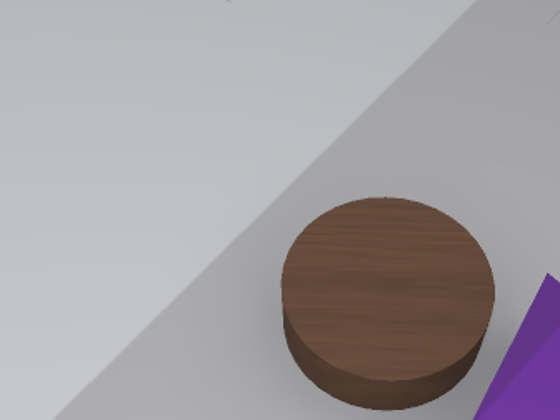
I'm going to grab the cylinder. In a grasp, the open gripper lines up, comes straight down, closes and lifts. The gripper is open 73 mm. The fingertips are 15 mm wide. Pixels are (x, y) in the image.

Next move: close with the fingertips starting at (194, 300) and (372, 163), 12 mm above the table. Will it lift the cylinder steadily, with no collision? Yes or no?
No
